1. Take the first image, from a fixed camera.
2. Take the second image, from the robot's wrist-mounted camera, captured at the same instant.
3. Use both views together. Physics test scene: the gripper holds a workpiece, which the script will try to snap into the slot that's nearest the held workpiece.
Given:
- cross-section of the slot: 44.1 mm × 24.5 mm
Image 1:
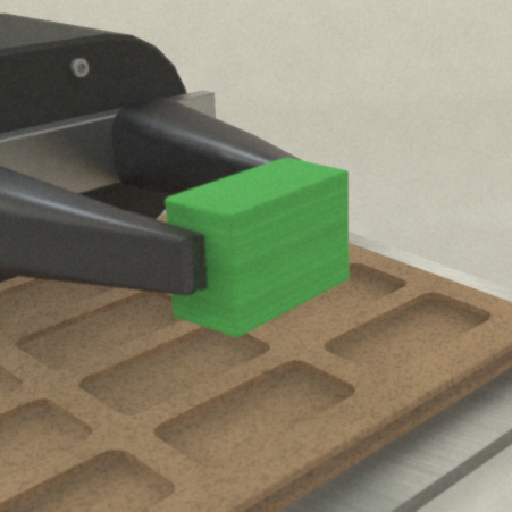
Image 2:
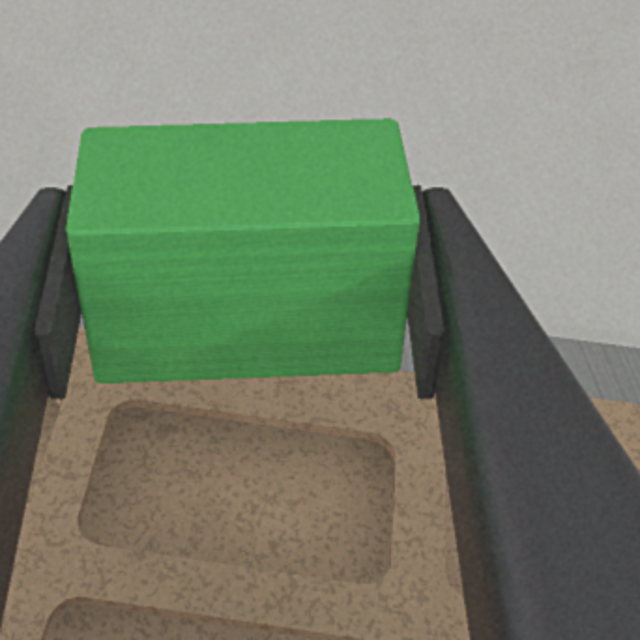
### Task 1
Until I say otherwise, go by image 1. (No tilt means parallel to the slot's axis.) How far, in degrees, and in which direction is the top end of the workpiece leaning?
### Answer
3° to the right
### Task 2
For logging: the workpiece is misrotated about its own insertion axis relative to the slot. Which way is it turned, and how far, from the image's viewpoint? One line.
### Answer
counterclockwise 10 degrees
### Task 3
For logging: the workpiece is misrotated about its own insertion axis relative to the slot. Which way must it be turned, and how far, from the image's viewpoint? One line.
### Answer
clockwise 10 degrees
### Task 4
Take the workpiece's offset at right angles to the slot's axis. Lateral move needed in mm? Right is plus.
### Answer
-3.9 mm
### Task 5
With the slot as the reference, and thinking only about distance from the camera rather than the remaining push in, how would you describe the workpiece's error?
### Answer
Closer to the camera than the target
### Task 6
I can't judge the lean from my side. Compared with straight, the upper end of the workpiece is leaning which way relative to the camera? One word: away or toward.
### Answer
away
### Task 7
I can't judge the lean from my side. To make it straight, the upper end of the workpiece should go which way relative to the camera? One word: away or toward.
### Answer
toward
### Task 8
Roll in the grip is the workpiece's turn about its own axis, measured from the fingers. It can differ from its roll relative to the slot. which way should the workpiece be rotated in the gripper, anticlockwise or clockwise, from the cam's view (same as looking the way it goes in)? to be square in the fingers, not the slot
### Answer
clockwise
